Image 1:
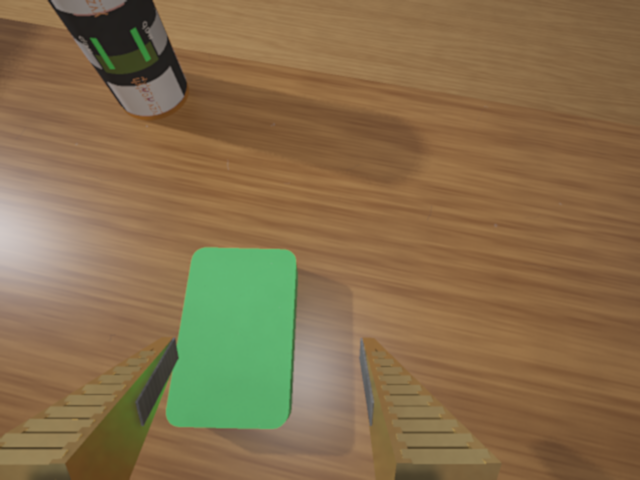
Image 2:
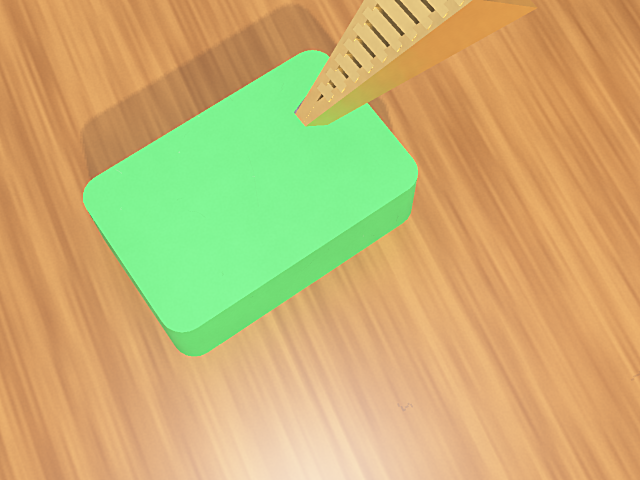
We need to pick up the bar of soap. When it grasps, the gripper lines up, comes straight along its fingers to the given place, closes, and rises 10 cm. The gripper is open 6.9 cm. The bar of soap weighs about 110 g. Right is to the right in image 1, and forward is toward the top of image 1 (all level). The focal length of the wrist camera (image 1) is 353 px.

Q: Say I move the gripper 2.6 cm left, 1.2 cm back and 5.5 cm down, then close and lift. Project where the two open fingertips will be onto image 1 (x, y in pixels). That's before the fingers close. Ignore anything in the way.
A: [161, 382] and [297, 382]

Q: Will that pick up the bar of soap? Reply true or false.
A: true
